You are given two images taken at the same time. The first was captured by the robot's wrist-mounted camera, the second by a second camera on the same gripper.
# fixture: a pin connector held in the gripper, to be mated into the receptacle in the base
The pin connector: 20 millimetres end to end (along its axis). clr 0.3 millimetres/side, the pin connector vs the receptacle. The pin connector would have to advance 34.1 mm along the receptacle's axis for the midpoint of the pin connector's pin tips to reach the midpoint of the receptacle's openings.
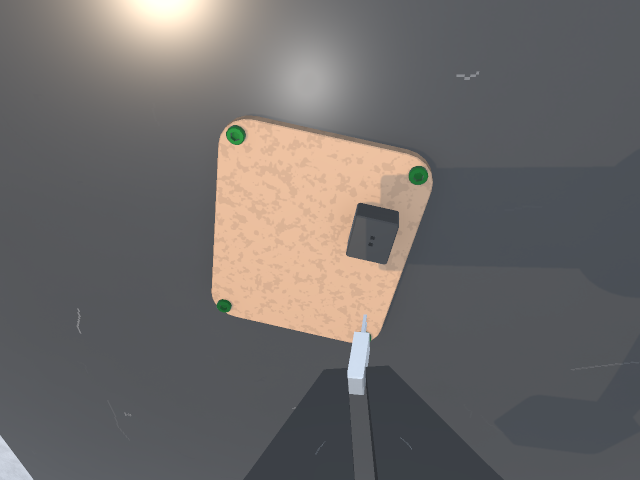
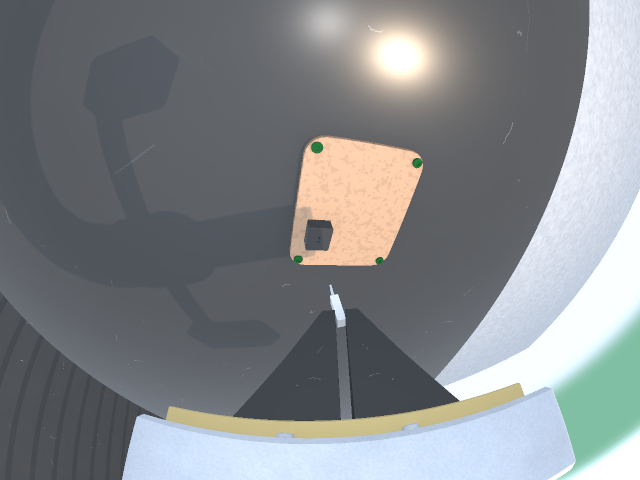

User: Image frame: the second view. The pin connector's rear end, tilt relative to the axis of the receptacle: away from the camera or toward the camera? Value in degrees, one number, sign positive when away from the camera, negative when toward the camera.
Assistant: -1
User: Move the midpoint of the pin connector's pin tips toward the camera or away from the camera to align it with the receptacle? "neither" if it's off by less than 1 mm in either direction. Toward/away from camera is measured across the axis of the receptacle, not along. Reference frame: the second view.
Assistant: neither
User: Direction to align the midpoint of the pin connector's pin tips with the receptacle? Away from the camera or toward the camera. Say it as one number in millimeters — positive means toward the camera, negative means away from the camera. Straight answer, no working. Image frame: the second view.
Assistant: 0.0
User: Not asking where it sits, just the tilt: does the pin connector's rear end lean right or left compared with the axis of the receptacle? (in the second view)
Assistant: right
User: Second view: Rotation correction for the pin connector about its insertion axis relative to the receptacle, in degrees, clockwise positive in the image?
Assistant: +14
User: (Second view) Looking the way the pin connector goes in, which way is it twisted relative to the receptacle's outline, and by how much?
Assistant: Counterclockwise, 14°
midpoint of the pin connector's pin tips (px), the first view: (365, 319)
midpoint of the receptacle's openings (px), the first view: (371, 241)
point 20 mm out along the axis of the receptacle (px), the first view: (368, 283)
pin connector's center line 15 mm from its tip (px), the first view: (358, 367)
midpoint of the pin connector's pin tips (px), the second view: (330, 287)
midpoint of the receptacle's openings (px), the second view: (319, 240)
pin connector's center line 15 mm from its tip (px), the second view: (338, 313)
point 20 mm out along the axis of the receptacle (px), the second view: (325, 265)
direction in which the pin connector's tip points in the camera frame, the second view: [-0.20, -0.61, 0.77]
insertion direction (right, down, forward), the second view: [-0.16, -0.63, 0.76]
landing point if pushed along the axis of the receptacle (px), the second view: (319, 240)
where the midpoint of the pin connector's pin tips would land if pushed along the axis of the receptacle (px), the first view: (371, 241)
